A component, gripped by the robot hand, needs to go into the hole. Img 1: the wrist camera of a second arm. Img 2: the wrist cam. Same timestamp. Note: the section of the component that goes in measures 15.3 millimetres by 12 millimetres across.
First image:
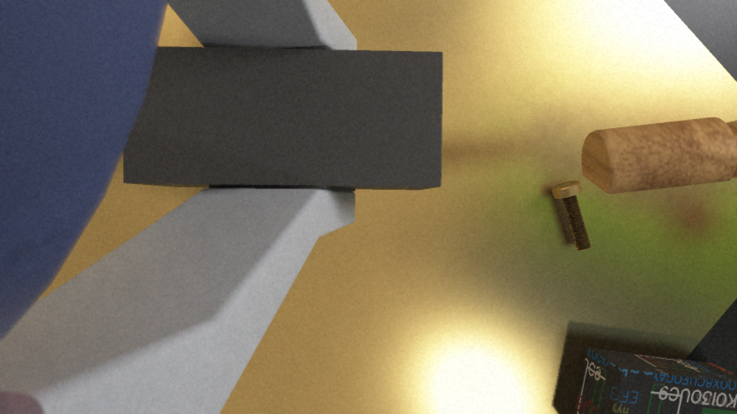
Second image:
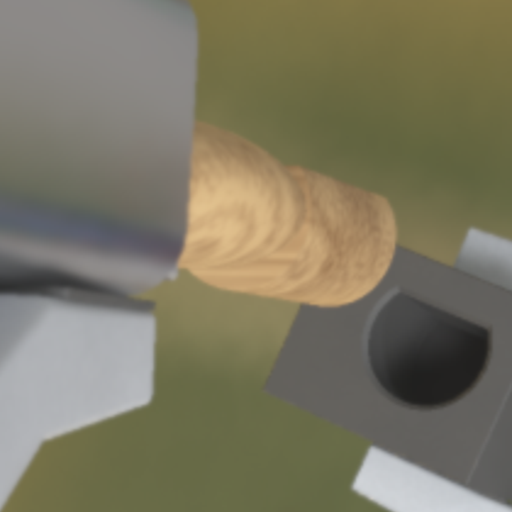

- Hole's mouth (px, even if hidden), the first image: [432, 138]
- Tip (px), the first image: [595, 165]
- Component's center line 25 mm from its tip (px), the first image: [709, 153]
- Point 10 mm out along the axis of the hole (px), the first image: [480, 138]
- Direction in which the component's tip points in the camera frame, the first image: [-0.99, 0.11, -0.02]
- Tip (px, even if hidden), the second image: [332, 238]
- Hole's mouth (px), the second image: [426, 343]
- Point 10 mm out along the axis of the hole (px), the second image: [404, 330]
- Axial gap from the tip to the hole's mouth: 36 mm
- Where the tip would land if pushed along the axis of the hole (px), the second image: [419, 298]
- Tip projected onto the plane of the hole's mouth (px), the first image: [429, 163]
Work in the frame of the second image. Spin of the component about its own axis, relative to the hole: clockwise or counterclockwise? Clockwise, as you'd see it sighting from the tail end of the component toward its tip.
Counterclockwise
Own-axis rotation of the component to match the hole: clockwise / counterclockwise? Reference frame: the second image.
Clockwise
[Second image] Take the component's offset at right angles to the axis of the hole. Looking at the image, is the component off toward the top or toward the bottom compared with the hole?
It's off toward the top of the image.
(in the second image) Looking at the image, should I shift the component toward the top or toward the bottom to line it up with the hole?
Shift it toward the bottom of the image.
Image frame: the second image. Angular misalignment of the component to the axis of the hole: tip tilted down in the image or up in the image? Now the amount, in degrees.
Up, 7°
